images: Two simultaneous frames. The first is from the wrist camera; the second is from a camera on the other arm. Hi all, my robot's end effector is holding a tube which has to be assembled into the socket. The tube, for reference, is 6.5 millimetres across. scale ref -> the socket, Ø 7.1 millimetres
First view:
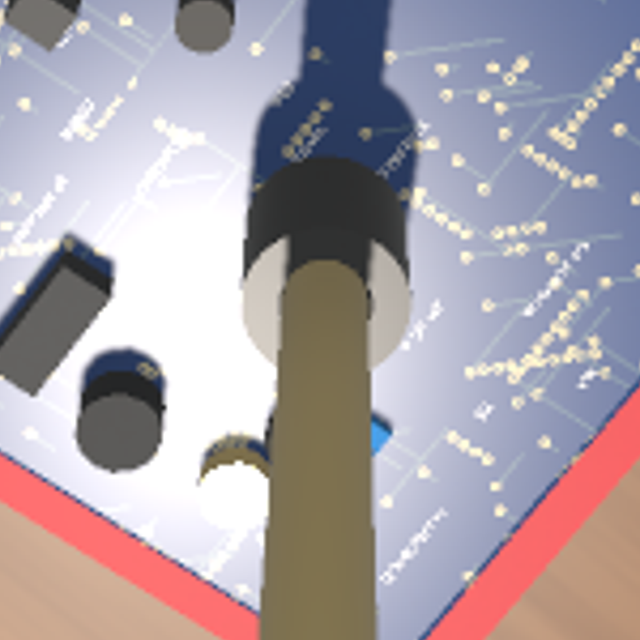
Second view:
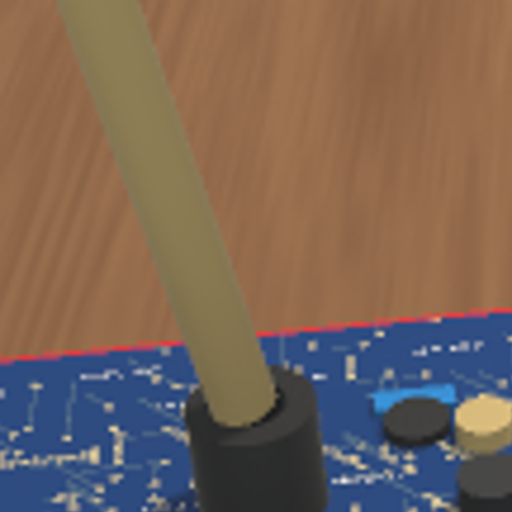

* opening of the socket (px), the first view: (325, 305)
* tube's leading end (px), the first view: (325, 301)
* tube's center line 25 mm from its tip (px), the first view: (322, 424)
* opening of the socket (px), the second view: (250, 404)
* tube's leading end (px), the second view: (243, 401)
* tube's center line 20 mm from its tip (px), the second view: (187, 246)
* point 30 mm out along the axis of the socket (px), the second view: (212, 138)
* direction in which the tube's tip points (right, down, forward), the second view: [0.17, 0.79, 0.58]
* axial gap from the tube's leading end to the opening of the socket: 1 mm
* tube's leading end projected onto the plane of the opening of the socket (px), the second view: (244, 407)
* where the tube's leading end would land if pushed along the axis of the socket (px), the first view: (325, 297)
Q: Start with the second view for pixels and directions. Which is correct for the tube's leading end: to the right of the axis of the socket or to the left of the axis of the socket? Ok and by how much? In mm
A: 1 mm left
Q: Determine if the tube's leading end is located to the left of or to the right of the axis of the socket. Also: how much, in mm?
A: 1 mm left
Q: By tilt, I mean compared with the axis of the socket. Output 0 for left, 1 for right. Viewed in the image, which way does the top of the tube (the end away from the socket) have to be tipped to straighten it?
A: 1
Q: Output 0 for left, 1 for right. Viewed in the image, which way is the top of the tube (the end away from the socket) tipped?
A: 0
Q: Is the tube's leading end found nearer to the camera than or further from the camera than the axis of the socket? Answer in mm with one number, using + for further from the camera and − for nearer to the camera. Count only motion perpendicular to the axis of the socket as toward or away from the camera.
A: 0
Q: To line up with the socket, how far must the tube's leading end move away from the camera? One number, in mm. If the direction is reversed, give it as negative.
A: 0
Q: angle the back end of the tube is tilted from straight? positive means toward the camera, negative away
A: +6°
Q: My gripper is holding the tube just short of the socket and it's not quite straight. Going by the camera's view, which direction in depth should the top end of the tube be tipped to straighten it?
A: Away from the camera
